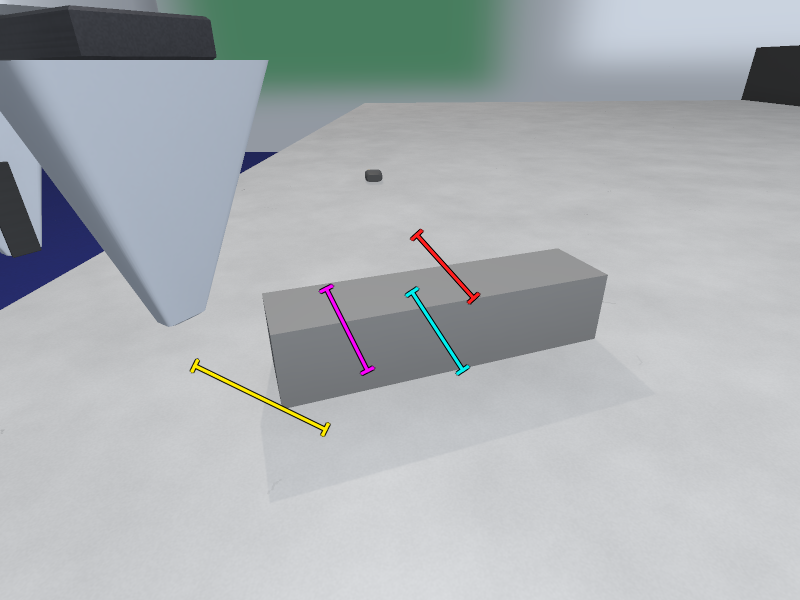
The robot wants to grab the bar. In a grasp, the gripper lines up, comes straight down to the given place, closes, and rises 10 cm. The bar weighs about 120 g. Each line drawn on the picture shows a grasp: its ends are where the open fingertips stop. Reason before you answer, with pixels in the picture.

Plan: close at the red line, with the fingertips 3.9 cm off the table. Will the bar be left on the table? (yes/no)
Open fingertips: (416, 234) and (473, 298)
Way in: clear.
Between the pads: nothing. They close 0.9 cm short of it.
Answer: yes
